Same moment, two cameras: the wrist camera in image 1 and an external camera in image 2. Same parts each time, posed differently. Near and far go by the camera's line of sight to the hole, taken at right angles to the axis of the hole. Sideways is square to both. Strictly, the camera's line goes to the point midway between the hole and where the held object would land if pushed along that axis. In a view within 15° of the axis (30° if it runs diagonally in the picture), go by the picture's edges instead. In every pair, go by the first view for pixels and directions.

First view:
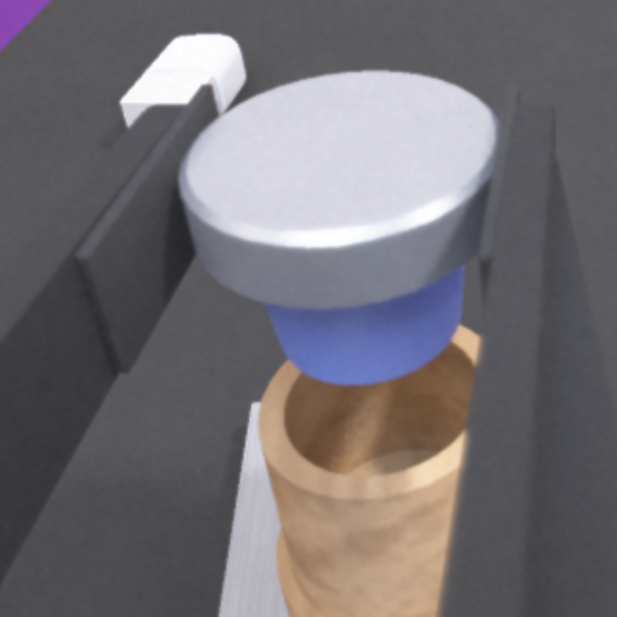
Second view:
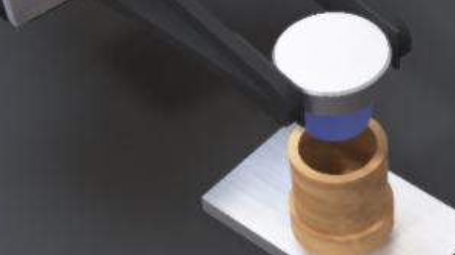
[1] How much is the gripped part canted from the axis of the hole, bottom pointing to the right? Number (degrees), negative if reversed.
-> 0
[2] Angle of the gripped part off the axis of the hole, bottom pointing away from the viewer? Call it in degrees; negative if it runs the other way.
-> 0
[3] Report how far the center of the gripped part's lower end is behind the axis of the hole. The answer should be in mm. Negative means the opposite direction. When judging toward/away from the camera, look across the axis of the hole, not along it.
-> 0
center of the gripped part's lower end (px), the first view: (372, 318)

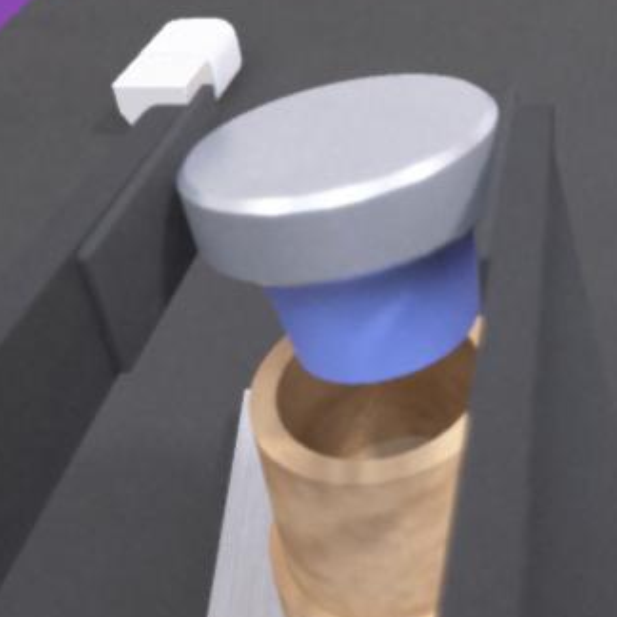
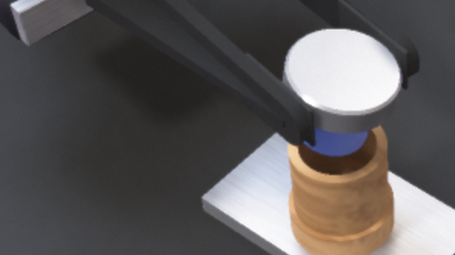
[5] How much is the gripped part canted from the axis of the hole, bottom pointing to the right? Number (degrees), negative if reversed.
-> 5
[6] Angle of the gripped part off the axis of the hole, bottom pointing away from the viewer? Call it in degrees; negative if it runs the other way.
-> -10
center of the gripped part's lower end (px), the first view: (389, 324)

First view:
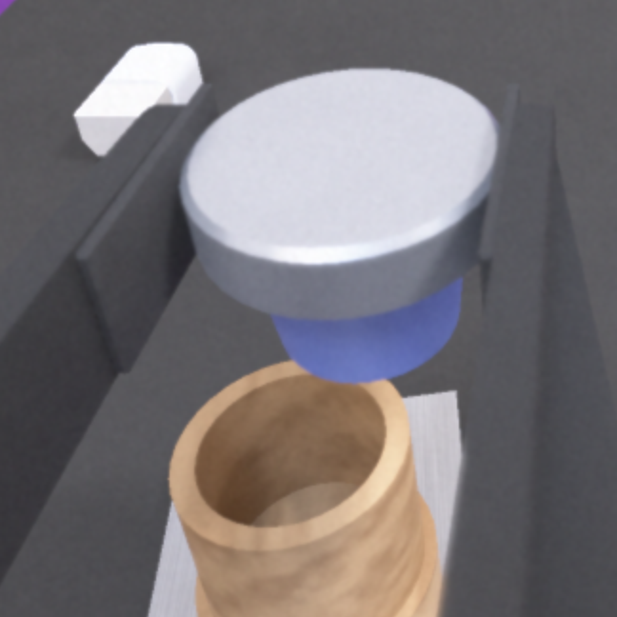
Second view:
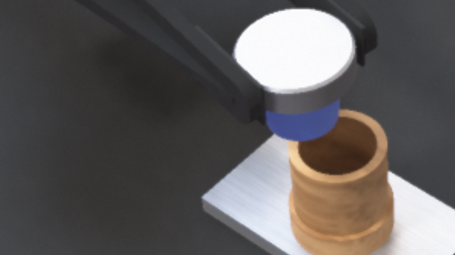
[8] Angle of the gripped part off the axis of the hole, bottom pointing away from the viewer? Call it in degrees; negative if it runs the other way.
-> 2
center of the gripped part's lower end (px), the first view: (371, 313)

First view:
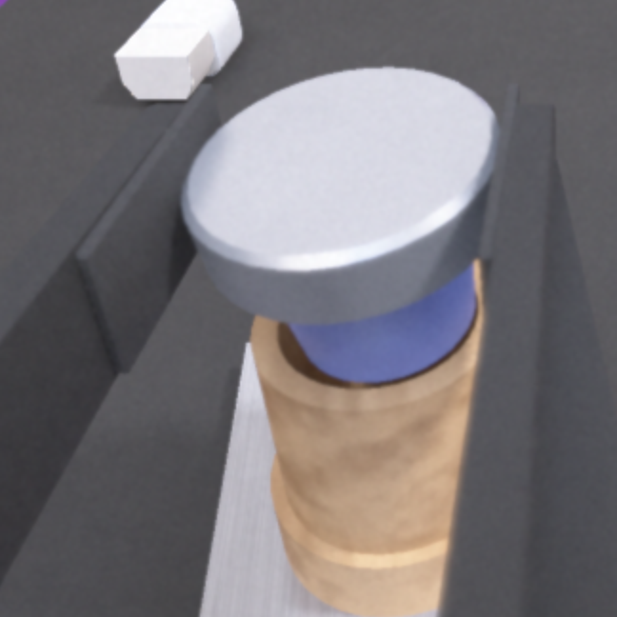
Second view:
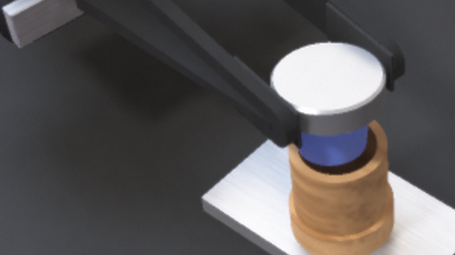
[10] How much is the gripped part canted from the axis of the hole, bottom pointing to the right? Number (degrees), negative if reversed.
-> 6
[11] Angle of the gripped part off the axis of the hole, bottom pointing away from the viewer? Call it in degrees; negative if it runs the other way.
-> 4
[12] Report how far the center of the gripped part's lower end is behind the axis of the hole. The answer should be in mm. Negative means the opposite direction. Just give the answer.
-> -1
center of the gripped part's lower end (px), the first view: (388, 311)
